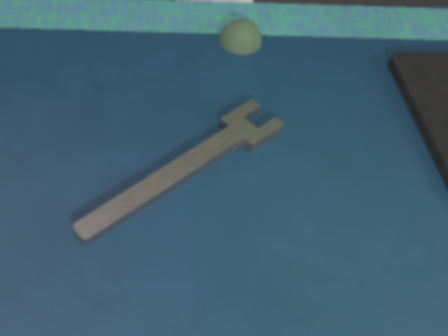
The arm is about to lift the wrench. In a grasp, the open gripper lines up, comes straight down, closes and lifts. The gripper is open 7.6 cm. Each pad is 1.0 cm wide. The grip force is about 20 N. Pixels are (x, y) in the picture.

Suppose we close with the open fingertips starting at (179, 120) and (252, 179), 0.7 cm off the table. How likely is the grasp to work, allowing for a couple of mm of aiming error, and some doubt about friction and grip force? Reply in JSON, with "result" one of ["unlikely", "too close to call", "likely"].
{"result": "too close to call"}
